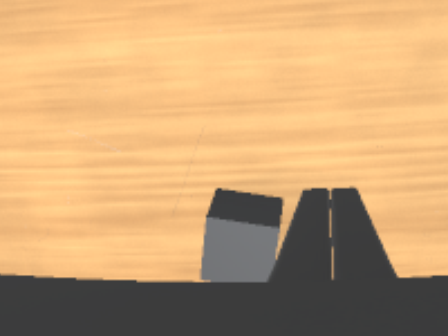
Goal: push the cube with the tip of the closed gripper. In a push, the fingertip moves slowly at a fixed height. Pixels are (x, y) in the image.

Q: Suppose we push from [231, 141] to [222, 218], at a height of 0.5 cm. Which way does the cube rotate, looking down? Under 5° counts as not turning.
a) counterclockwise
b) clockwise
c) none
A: a
